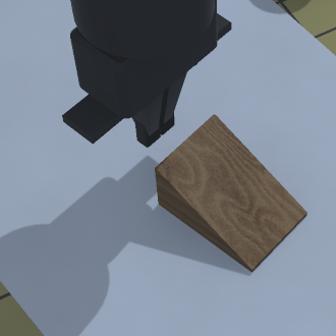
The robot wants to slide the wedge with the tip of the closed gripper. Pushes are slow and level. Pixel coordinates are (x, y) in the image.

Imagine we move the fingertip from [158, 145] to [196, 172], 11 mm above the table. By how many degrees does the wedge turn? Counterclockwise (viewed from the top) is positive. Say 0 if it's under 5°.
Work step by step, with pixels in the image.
In the image, it goes mostly right.
The center of mass is at [219, 188].
The push's line passes through the center of mass.
Pushing right, through the center of mass, slides it with almost no turn.
Answer: 0
